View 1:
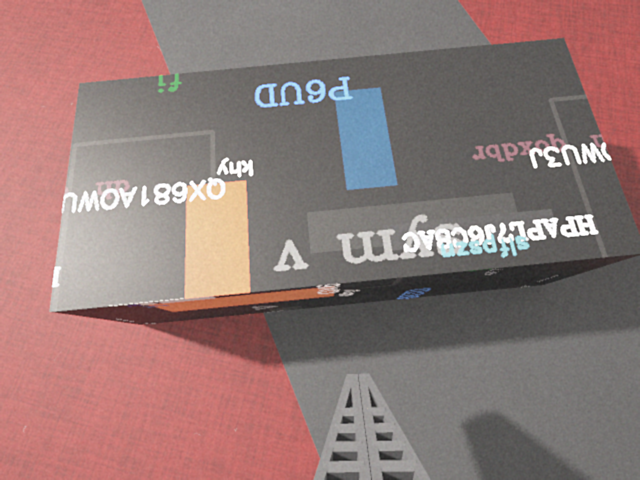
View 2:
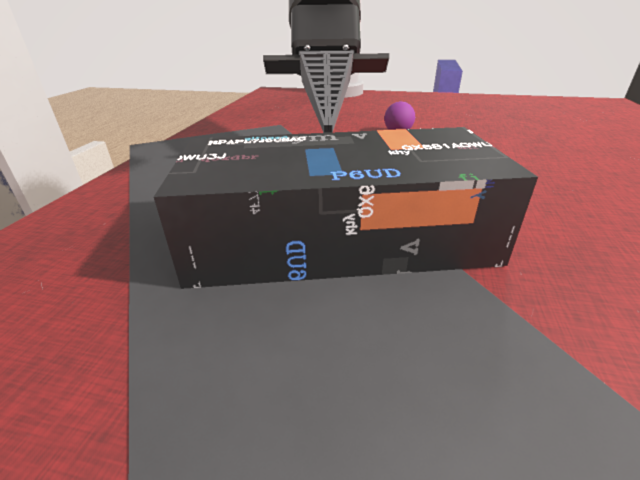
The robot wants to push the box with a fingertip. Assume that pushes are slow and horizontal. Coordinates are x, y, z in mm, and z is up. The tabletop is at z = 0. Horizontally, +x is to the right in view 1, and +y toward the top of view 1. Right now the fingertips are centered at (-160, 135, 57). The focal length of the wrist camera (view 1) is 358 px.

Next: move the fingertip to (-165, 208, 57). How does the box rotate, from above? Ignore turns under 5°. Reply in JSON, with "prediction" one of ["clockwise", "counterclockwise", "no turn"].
{"prediction": "no turn"}

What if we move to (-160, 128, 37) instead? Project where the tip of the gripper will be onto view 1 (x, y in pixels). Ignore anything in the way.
(354, 399)

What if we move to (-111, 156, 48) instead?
(480, 323)
